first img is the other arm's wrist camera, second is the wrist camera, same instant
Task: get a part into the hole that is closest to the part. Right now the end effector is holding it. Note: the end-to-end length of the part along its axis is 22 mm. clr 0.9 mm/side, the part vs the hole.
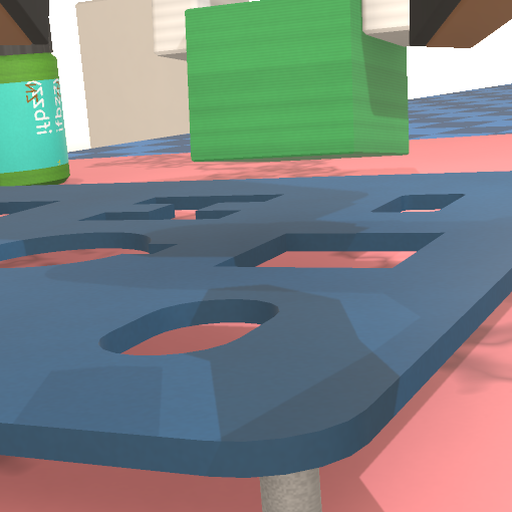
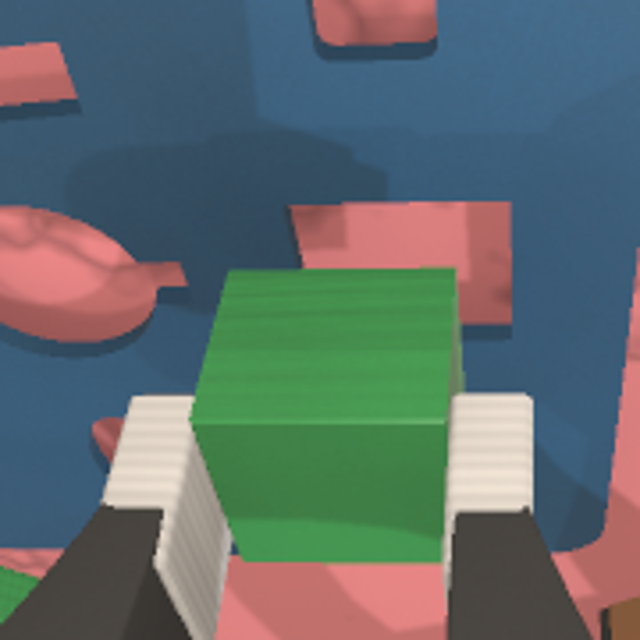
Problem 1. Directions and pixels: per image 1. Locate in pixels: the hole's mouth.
(333, 248)

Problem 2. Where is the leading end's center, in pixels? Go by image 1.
(303, 158)

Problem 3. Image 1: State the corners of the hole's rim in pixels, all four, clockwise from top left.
(212, 266), (285, 233), (445, 232), (392, 268)

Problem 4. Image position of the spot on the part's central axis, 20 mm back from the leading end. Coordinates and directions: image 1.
(299, 26)

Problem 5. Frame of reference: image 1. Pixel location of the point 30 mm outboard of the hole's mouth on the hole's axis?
(320, 48)

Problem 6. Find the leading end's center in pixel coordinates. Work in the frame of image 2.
(354, 347)

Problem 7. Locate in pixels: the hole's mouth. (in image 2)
(404, 277)

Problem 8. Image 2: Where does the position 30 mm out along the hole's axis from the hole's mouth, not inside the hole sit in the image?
(391, 479)

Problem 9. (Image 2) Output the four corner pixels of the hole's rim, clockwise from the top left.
(282, 206), (510, 200), (512, 340), (316, 343)

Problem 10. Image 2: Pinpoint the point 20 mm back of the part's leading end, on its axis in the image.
(335, 481)

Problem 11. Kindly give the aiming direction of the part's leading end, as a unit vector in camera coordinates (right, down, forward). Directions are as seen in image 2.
[-0.02, -0.74, 0.67]

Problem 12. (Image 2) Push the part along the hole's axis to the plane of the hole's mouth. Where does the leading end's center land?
(363, 261)

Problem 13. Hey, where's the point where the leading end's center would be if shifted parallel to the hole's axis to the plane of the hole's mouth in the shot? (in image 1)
(309, 245)

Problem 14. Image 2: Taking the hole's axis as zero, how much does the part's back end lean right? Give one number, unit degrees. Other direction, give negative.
-2

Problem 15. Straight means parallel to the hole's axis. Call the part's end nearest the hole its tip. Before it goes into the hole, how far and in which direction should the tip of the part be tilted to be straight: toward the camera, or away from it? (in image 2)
7° toward the camera

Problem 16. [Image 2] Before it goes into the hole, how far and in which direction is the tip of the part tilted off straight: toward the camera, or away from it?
7° away from the camera

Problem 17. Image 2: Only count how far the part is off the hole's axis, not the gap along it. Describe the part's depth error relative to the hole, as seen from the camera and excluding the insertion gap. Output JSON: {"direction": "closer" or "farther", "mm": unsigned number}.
{"direction": "closer", "mm": 2}

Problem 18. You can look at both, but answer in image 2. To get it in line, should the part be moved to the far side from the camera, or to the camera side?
To the far side from the camera, 2 mm.

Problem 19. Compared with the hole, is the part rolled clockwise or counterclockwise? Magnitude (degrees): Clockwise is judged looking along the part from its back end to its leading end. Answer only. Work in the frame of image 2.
0°

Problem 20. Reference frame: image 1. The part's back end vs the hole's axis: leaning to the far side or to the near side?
Far side

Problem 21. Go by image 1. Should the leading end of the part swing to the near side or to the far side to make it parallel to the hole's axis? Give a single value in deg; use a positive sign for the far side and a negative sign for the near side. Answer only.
7
